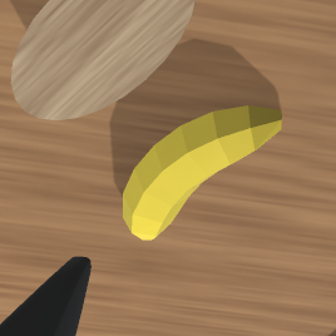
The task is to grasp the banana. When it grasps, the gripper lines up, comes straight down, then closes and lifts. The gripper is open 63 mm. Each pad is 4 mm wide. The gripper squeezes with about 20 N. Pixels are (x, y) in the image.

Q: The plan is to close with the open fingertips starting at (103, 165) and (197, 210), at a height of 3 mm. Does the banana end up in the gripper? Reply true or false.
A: true
